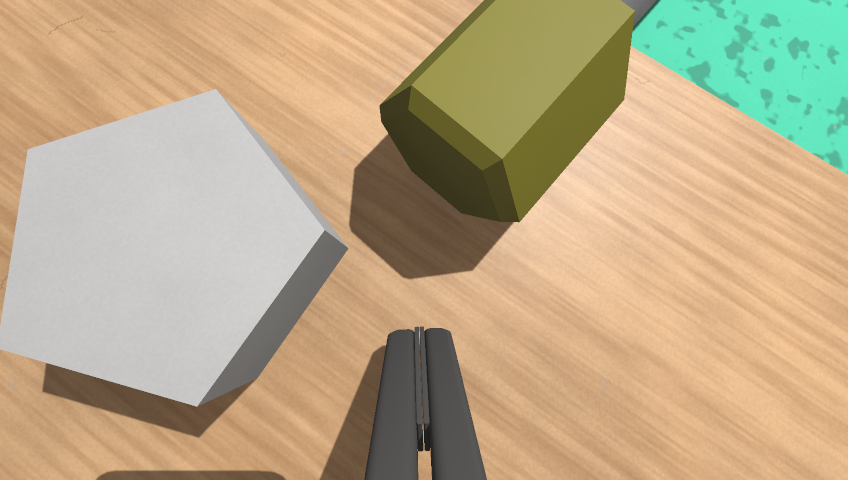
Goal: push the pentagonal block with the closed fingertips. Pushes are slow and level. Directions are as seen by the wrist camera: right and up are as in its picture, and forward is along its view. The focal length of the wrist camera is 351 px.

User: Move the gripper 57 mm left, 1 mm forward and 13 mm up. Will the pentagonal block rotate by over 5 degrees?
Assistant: Yes.

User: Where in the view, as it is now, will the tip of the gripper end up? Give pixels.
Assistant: (202, 288)

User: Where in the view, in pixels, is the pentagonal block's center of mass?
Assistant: (193, 247)
